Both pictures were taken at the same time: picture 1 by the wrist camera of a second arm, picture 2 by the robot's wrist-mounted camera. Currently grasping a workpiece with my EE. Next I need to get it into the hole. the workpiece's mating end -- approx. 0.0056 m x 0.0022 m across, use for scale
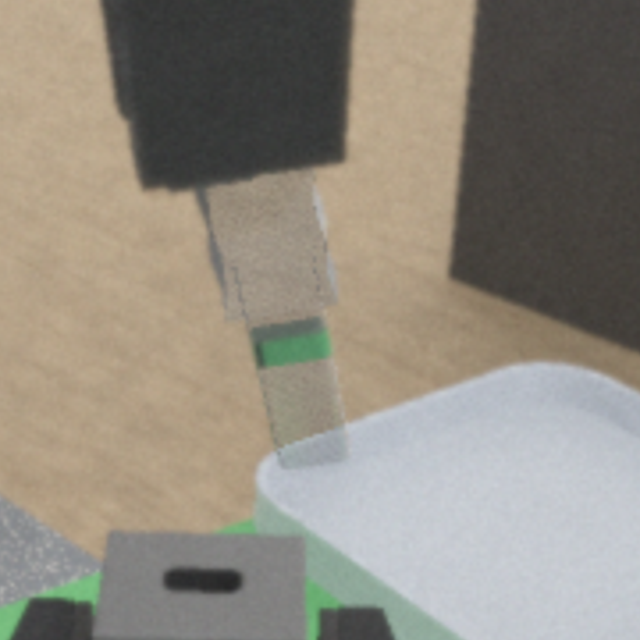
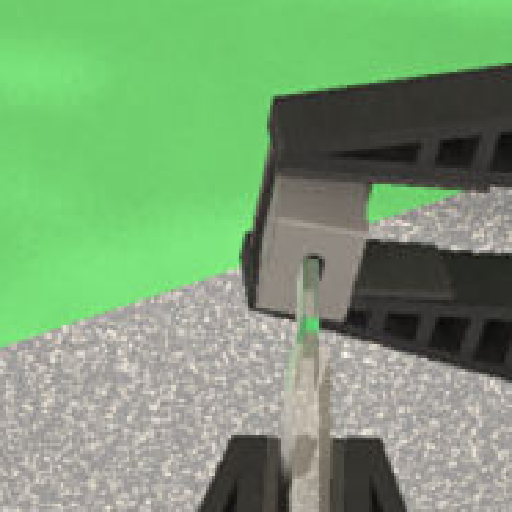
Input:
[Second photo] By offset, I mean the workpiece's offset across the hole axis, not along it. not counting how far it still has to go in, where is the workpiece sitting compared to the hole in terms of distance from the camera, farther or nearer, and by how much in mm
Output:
nearer, 8.6 mm
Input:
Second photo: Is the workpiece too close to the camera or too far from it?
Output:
Too close
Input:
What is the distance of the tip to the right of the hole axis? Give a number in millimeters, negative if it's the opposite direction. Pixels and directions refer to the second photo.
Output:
-0.4
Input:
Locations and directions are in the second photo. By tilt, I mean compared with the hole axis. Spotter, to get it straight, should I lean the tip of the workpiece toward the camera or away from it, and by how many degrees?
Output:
Away from the camera, 12.2°
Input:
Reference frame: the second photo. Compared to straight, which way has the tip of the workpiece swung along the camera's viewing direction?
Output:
Toward the camera
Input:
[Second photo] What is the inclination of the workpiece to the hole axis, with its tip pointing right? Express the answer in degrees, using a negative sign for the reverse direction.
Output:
-0.7
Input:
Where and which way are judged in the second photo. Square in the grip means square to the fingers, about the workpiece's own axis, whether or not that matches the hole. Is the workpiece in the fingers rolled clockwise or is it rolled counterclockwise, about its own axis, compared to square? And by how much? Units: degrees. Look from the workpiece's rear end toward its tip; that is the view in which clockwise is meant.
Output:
Clockwise, 11.0 degrees
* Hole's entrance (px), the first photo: [203, 580]
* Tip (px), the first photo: [315, 457]
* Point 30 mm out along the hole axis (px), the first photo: [204, 242]
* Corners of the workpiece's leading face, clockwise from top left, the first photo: [278, 453], [350, 442], [352, 460], [279, 471]
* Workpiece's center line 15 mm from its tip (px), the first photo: [280, 293]
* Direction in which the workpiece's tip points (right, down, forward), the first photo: [0.19, 0.82, 0.54]
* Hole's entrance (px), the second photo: [311, 273]
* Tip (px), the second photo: [308, 271]
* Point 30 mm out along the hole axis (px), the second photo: [307, 425]
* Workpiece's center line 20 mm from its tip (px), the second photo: [306, 401]
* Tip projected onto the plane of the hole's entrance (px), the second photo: [309, 222]
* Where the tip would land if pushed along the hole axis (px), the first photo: [309, 568]
